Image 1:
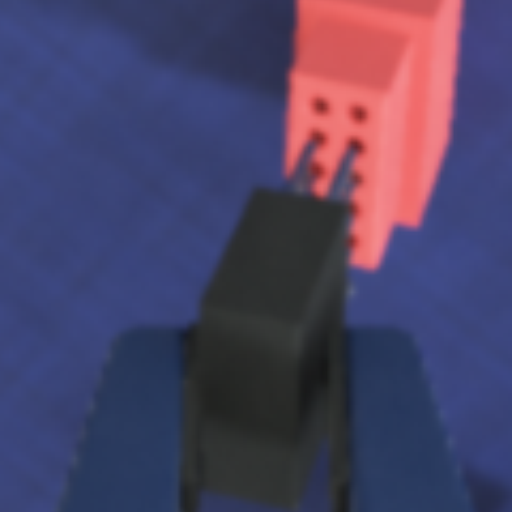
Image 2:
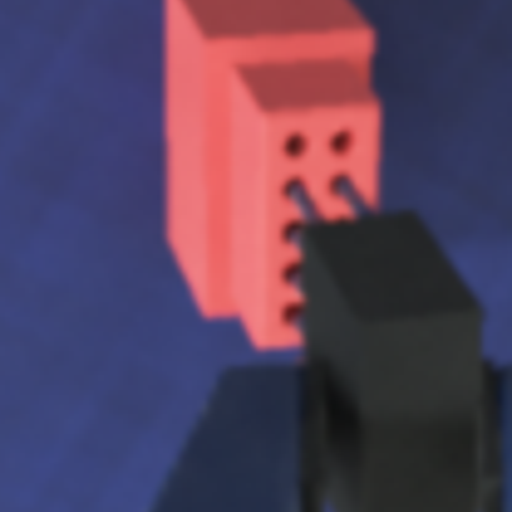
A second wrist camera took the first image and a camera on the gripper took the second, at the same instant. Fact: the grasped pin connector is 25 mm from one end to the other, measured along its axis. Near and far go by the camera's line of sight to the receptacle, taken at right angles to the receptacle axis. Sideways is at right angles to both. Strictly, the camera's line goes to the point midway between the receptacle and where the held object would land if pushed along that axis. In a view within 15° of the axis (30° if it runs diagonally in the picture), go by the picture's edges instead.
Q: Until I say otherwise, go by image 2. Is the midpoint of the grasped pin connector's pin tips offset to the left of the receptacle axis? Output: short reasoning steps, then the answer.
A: Tip at (324, 276), receptacle at (319, 230)
Gap along the axis ≈ 6.5 mm
Pushed straight in, it lands at (302, 239)
Its miss has a component of 18.8 px to the left
Scale that way ≈ 13.29 px/mm
Offset = 18.8 / 13.29 = 1.4 mm
=> yes
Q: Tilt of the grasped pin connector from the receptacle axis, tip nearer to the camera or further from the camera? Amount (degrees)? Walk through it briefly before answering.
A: Tip at (324, 276)
20 mm back along its center line: (400, 408)
If it were straight, that would be at (400, 408)
The difference has a component of 0.0 px further from the camera
At about 12.58 px/mm, that's 0.0 / 12.58 = 0.0 mm
Its back end leans asin(0.0 / 20) = 0° that way
=> 0°
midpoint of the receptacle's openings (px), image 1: (332, 175)
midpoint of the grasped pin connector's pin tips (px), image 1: (328, 216)
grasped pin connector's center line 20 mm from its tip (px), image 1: (265, 369)
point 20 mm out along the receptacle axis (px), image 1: (272, 317)
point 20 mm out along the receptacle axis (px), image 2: (392, 352)
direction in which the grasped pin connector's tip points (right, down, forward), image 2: [-0.27, -0.50, 0.82]
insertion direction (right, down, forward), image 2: [-0.27, -0.50, 0.82]
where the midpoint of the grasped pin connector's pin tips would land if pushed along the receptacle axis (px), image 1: (346, 172)
